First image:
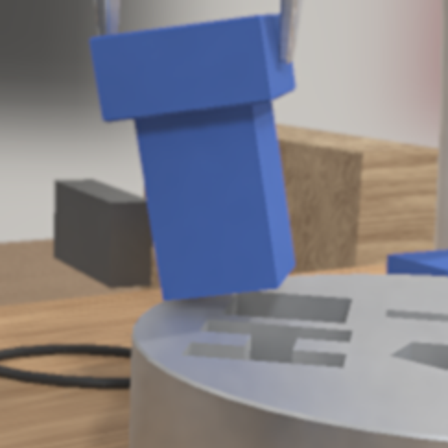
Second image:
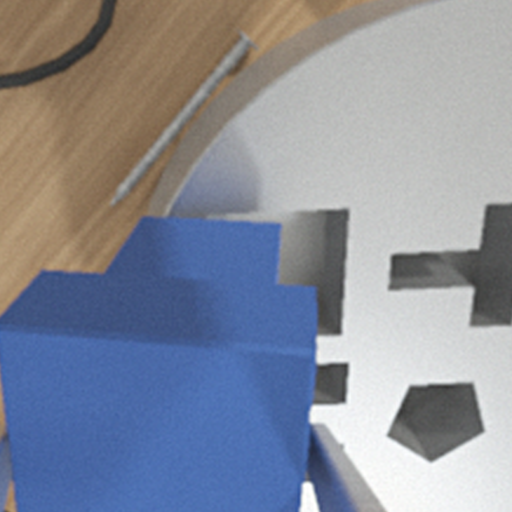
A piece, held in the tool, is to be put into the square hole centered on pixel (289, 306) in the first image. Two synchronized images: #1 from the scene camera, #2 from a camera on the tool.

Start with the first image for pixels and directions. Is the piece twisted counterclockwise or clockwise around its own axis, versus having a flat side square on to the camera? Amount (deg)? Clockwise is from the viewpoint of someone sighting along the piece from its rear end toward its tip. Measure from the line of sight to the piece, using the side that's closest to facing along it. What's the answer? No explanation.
Clockwise, 13°

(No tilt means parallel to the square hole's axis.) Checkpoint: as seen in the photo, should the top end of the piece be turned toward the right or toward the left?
right

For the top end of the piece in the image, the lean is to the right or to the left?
left

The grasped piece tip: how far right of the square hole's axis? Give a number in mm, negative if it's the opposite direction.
-22

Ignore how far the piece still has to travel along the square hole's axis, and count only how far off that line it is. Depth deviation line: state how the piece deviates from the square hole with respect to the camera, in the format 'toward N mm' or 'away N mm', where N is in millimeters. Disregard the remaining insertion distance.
away 4 mm

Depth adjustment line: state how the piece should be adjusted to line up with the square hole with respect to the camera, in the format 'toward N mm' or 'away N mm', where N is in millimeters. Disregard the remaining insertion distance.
toward 4 mm

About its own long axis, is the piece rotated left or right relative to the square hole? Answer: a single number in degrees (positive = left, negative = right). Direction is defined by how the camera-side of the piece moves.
3

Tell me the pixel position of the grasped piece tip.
(231,282)

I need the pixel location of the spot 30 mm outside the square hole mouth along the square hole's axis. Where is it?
(294,225)

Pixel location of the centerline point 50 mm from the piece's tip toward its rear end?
(211,148)

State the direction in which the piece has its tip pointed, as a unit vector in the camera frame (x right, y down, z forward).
[0.13, 0.97, 0.21]

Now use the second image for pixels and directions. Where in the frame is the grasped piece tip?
(209,283)

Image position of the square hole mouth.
(277,277)

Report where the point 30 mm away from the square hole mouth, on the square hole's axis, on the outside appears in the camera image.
(293,316)

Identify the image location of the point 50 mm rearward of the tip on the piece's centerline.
(184,361)

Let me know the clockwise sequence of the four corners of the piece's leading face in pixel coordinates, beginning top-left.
(142,216), (281,222), (273,348), (144,338)

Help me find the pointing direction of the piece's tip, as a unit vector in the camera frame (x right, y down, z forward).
[0.20, -0.42, 0.89]

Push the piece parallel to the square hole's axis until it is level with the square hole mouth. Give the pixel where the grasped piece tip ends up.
(207,275)

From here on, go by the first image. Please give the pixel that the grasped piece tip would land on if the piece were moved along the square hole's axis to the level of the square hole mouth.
(230,300)
